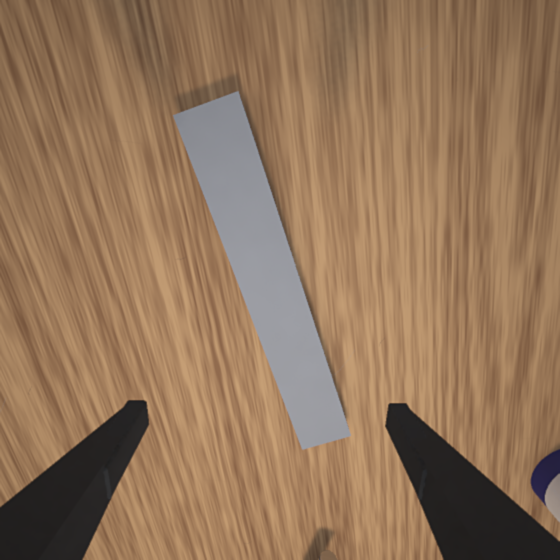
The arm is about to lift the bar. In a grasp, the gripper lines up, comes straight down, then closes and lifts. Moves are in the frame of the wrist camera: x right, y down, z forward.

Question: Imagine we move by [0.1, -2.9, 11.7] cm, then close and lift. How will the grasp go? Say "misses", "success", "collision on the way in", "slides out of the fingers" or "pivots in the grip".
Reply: success

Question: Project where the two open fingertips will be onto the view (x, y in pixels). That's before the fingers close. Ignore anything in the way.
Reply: [223, 293] and [327, 295]

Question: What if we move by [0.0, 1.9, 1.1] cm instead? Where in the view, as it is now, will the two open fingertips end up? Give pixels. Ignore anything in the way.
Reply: [163, 456] and [374, 457]

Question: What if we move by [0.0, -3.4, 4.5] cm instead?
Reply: [192, 289] and [351, 292]

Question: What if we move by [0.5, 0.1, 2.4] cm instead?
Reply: [191, 388] and [379, 391]
